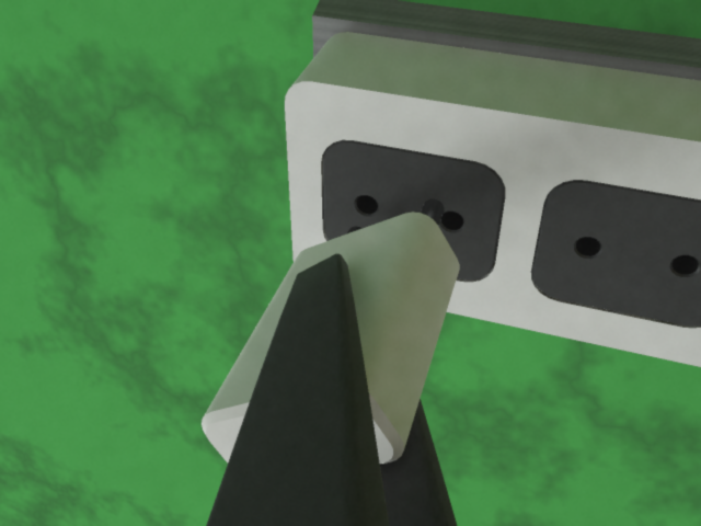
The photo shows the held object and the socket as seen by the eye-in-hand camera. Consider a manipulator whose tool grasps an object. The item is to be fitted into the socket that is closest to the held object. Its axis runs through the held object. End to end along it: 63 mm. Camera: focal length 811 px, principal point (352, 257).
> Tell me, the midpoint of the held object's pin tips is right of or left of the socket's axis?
left
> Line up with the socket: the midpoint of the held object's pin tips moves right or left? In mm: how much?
right, 2.0 mm
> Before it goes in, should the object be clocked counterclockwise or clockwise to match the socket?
clockwise
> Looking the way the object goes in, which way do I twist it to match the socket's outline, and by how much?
Clockwise, 32°
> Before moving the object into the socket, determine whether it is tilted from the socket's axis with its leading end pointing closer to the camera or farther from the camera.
farther
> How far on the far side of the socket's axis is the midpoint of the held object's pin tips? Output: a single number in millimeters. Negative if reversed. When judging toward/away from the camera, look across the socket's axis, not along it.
-0.2
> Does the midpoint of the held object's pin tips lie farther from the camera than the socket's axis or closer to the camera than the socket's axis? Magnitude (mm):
closer, 0.2 mm
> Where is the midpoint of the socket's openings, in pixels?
(408, 213)
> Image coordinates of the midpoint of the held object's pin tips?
(395, 220)
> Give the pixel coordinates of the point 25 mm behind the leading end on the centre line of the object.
(363, 291)
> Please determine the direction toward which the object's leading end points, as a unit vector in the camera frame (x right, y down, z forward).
[0.28, -0.57, 0.77]
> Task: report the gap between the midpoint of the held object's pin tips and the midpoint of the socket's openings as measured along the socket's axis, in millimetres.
4.2 mm
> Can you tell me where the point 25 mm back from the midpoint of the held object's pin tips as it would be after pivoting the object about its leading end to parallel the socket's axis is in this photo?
(360, 296)
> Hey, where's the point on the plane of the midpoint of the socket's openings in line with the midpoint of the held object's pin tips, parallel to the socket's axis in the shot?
(400, 209)
